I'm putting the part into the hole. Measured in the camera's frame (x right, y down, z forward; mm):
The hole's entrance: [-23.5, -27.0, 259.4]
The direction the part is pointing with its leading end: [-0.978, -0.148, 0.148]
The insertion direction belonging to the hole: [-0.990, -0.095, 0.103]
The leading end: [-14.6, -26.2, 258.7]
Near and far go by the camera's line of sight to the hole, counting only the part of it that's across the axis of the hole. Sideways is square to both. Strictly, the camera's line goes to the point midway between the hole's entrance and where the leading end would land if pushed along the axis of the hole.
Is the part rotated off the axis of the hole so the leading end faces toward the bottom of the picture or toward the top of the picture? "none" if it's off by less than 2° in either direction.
up

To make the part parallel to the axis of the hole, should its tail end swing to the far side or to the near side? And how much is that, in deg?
far side, 3°

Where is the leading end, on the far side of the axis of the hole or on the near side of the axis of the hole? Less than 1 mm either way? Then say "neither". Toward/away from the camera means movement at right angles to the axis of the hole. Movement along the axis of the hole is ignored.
neither
